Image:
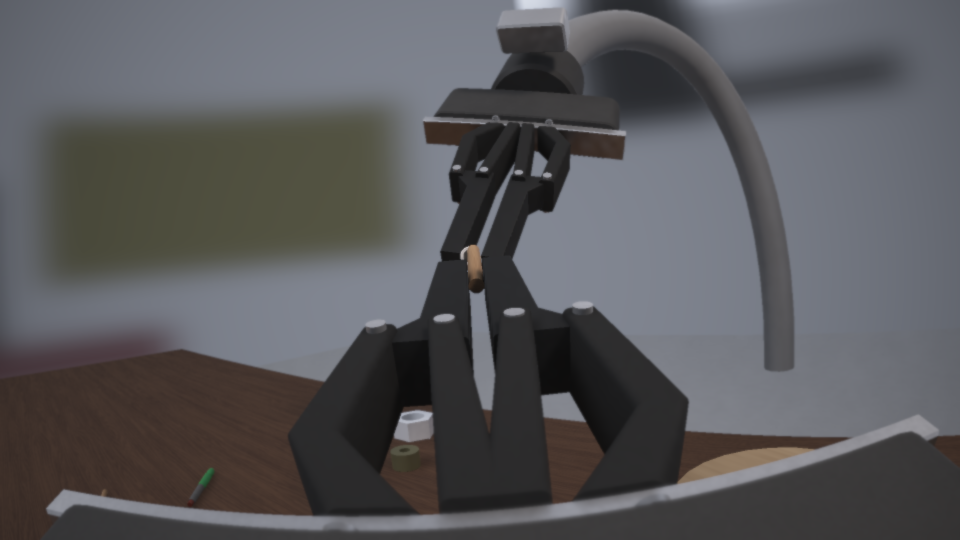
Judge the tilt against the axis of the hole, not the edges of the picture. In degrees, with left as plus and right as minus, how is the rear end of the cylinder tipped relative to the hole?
-6°
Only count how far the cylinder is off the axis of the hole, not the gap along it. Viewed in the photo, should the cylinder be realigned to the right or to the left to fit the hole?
Left
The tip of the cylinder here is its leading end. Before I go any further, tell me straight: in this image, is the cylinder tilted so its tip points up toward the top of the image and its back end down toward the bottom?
Yes
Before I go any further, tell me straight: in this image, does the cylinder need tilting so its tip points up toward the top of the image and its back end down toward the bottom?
No
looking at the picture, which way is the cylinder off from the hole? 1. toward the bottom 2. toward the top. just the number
2
